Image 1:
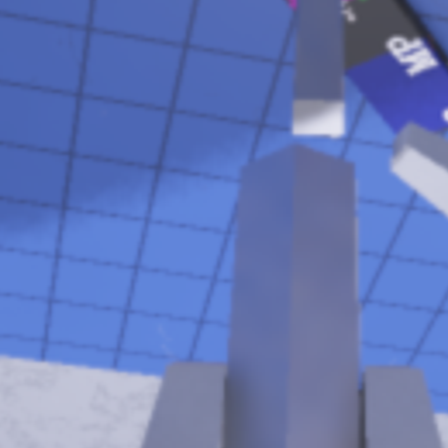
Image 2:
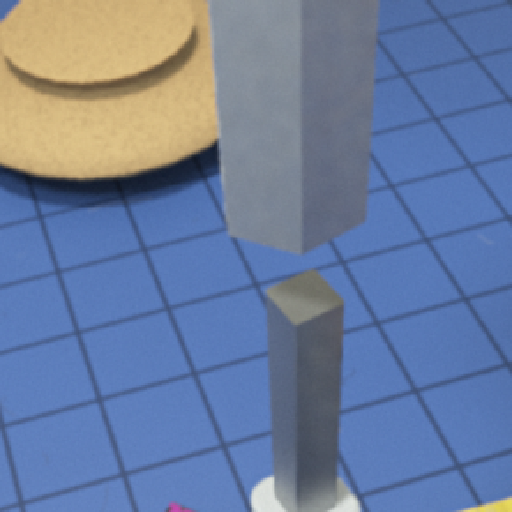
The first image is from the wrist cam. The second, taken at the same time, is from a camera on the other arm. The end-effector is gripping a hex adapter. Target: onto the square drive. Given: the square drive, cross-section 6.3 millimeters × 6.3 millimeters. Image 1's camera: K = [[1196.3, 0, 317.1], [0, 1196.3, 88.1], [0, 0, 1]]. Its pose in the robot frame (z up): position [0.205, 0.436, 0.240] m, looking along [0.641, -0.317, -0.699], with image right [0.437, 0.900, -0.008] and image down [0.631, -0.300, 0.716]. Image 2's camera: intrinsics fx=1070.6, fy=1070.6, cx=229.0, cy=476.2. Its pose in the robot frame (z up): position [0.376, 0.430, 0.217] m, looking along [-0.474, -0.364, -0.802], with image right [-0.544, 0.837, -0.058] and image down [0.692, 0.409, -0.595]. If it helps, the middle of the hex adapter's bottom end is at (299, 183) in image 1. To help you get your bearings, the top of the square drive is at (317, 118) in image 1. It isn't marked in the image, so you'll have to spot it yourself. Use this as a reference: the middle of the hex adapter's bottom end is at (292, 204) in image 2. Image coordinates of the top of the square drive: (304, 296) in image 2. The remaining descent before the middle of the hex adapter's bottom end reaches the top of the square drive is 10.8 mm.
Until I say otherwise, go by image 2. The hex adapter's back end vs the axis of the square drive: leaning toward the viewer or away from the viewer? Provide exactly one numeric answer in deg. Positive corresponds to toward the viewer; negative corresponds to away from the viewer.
0
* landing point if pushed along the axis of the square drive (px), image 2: (293, 284)
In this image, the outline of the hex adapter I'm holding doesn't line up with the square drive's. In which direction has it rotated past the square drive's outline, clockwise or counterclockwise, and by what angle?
Counterclockwise, 5°.
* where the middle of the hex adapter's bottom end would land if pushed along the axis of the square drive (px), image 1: (301, 117)
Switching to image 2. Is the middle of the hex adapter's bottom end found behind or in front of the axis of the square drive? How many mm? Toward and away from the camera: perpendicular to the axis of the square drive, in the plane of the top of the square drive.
2 mm behind
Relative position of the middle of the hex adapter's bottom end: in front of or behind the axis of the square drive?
behind
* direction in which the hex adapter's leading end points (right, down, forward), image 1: [0.01, -0.72, 0.70]
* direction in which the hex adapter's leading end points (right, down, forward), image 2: [0.06, 0.59, 0.80]
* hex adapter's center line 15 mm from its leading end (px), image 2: (290, 69)
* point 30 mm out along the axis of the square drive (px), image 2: (303, 35)
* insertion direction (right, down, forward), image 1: [0.01, -0.72, 0.70]
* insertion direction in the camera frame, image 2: [0.06, 0.59, 0.80]
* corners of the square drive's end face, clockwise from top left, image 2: (263, 290), (313, 267), (346, 302), (294, 325)
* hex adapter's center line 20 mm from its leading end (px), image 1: (296, 326)
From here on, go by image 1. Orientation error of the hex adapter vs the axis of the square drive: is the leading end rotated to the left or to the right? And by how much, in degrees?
0°
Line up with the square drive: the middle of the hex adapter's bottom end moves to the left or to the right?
right
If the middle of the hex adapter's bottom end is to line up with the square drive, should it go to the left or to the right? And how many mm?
2 mm right
